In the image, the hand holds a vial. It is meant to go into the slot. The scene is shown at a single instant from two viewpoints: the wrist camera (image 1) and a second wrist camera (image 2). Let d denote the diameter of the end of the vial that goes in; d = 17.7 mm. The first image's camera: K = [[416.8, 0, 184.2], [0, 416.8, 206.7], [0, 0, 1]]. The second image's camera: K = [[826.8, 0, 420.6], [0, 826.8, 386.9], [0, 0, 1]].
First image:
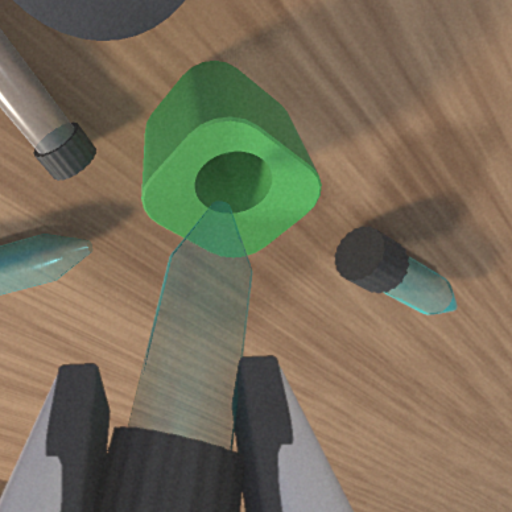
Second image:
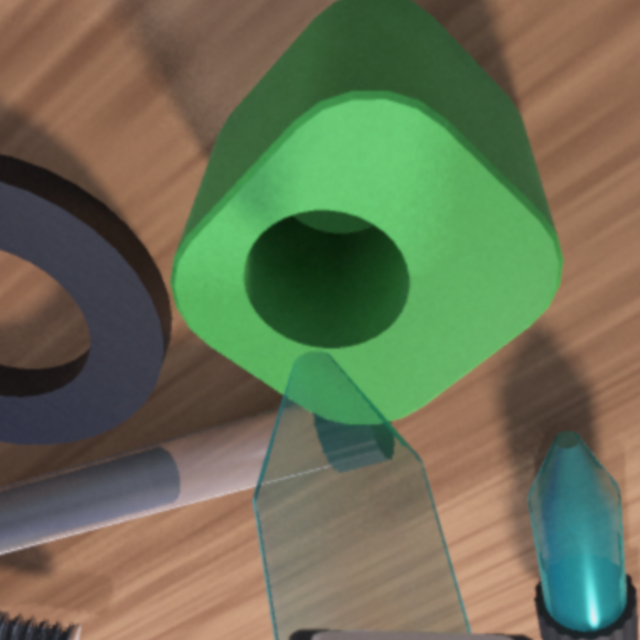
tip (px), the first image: [221, 206]
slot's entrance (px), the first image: [233, 184]
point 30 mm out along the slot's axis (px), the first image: [254, 276]
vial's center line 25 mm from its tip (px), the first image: [202, 308]
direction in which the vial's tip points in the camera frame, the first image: [0.19, -0.80, 0.57]
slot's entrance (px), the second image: [327, 283]
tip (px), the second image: [312, 363]
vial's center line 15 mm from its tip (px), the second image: [338, 479]
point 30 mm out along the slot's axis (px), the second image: [309, 470]
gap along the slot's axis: 10 mm
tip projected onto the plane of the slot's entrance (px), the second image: [318, 312]
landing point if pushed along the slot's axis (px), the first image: [216, 181]
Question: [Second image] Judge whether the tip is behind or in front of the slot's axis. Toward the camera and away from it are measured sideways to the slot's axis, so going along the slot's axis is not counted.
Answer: behind
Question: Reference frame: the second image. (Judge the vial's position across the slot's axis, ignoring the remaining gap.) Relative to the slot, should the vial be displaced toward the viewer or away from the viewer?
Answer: Toward the viewer
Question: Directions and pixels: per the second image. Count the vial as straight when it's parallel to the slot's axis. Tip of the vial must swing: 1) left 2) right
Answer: 2
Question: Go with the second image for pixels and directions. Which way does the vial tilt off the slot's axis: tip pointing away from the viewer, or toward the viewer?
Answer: toward
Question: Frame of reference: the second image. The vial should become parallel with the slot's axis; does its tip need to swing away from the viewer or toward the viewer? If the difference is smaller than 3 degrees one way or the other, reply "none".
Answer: away
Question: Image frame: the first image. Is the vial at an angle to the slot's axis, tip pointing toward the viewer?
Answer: yes
